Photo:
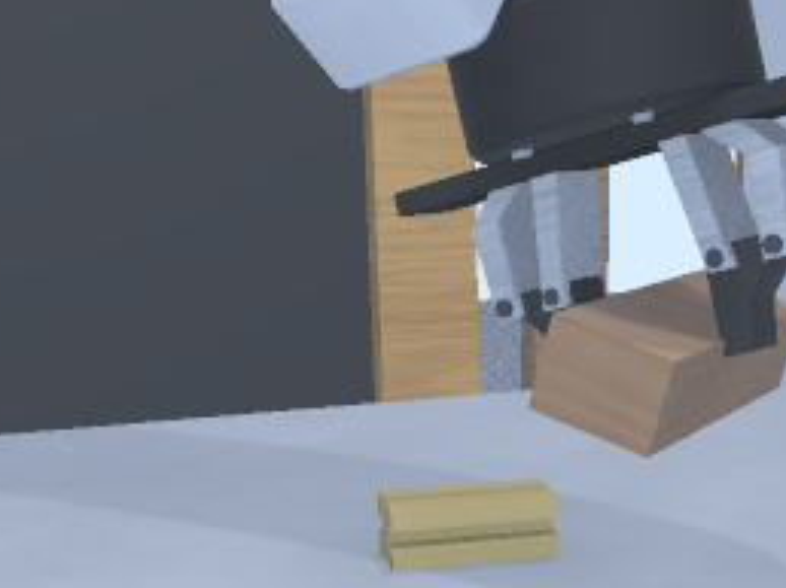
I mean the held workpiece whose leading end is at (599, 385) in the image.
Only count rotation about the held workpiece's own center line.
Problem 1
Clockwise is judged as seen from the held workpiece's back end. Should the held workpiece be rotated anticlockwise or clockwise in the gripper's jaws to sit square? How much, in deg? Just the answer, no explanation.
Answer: clockwise, 32°
